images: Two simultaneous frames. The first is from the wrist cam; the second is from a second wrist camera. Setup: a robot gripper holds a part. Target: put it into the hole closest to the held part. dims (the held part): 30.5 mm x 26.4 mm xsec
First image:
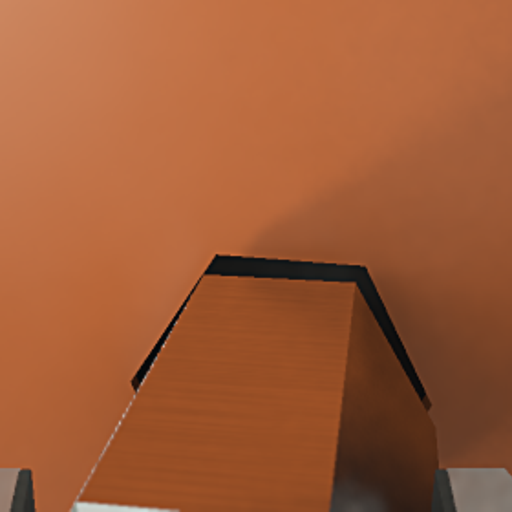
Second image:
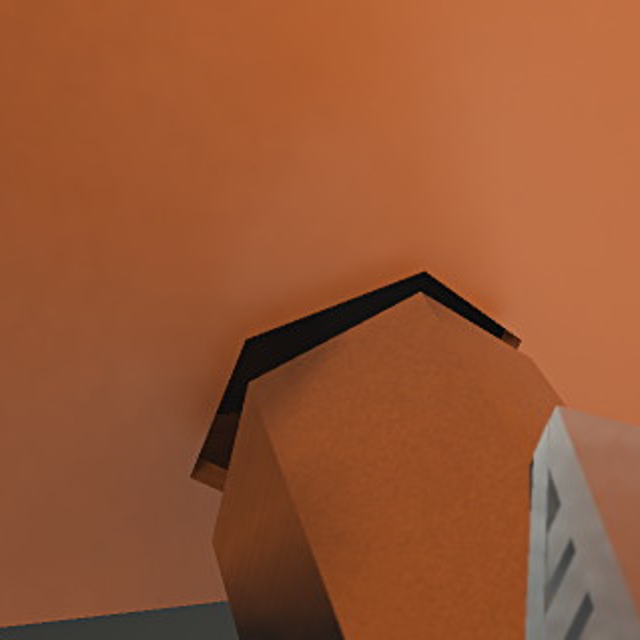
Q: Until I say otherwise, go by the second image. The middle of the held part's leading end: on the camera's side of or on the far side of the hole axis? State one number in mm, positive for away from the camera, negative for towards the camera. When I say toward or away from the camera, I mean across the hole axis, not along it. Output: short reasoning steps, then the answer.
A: The second image: leading end at (375, 436), hole at (363, 406)
The first image: leading end at (280, 410), hole at (281, 393)
Let g be the gap along the axis, d the offset away from the second image's camera, and s the offset to the right in the second image
s ≈ 0.1 mm
In the second image it looks 2.7 mm out along the axis: 0.79 g + 0.61 d = 2.7
In the first image it looks -0.3 mm across the axis (right is positive): 0.92 d - 0.39 s = -0.3
Solving: g = 3.6 mm, d = -0.3 mm
Answer: -0.3

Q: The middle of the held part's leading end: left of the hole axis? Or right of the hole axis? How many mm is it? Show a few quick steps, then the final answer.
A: Leading end at (375, 436), hole at (363, 406)
Gap along the axis ≈ 3.6 mm
Pushed straight in, it lands at (363, 403)
Its miss has a component of 1.4 px right
Scale that way ≈ 11.49 px/mm
Offset = 1.4 / 11.49 = 0.1 mm
Answer: Right, 0.1 mm

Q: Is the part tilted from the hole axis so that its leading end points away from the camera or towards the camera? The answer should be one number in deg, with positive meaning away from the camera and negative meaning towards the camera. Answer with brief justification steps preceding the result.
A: If it were straight, the part would be seen about 54° from end-on
It's seen about 46° from end-on
Its tail end leans 54 - 46 = 8° towards the camera, so its leading end points away from the camera
Answer: 8

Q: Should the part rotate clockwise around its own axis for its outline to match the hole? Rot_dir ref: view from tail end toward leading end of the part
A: Yes

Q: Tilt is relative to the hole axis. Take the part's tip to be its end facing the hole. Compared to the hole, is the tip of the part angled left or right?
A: Left.

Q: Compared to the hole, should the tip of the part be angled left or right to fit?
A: Right.
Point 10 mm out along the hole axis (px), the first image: (286, 442)
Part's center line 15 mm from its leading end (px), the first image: (260, 490)
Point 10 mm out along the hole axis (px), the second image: (396, 500)
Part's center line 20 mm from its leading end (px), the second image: (467, 624)
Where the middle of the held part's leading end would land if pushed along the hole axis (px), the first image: (278, 393)
